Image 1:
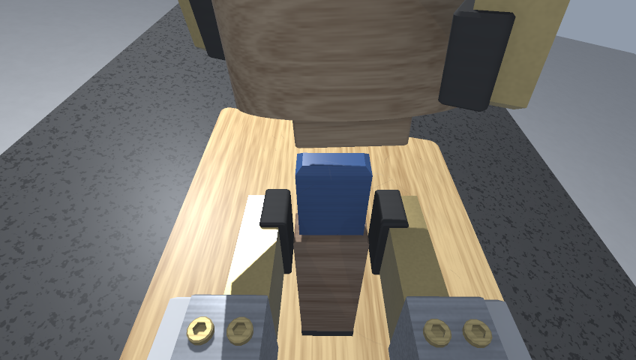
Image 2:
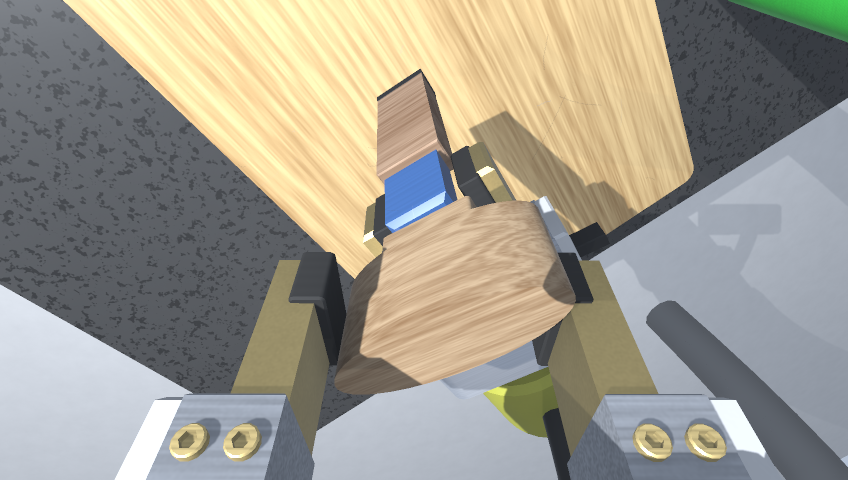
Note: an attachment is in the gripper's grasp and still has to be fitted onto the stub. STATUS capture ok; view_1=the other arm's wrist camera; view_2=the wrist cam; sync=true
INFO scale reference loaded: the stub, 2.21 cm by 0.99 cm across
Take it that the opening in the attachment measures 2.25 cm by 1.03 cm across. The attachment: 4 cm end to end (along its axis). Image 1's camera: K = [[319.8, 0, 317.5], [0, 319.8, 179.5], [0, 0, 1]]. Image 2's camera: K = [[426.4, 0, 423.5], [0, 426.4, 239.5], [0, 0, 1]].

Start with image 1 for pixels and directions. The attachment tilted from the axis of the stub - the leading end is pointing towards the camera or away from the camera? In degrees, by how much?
3 degrees towards
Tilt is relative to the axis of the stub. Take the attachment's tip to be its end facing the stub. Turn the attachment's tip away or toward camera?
away
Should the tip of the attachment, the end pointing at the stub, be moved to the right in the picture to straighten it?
No
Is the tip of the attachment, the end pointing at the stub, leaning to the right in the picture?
Yes
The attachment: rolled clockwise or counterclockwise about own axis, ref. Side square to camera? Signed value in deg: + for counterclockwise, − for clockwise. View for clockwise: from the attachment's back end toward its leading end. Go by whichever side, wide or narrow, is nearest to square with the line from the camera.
+4
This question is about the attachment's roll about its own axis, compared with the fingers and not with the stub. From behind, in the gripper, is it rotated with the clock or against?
against
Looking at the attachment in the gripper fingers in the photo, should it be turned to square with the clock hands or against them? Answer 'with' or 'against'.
with
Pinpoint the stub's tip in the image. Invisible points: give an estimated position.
(333, 159)
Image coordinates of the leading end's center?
(349, 130)
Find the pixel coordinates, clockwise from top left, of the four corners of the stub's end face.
(303, 152), (363, 153), (365, 166), (302, 165)
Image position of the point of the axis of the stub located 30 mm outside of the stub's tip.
(337, 57)
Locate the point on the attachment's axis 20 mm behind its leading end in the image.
(351, 55)
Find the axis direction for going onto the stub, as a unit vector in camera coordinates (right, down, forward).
[0.00, 0.72, 0.69]
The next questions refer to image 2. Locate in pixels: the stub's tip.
(423, 222)
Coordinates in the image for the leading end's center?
(438, 236)
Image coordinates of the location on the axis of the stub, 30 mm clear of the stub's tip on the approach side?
(432, 290)
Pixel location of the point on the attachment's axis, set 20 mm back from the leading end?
(440, 282)
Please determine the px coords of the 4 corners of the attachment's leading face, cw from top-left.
(381, 238), (468, 193), (494, 235), (411, 273)
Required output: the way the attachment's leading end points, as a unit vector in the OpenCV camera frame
[-0.01, -0.59, 0.81]
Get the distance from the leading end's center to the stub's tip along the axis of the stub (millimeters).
10.2
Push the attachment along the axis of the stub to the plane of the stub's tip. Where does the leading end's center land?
(434, 216)
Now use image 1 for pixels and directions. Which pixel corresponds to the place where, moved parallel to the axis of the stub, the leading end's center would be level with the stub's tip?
(347, 159)
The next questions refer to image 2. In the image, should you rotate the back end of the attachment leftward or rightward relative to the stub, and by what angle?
Rightward, 4°
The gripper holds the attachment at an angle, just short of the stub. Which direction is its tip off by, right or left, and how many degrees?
Right, 4 degrees
